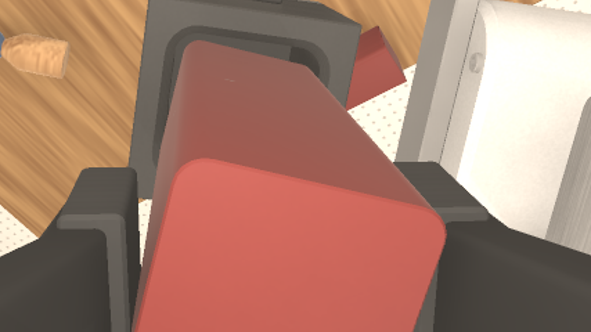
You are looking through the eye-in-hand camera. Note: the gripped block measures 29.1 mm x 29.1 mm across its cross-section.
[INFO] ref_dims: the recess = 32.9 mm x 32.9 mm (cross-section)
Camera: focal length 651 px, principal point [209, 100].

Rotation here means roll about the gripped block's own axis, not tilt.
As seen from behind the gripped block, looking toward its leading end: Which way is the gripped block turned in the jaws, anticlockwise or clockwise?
clockwise

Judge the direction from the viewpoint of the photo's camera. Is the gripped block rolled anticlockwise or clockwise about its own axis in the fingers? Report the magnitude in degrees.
clockwise, 15°

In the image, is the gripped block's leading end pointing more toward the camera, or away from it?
away
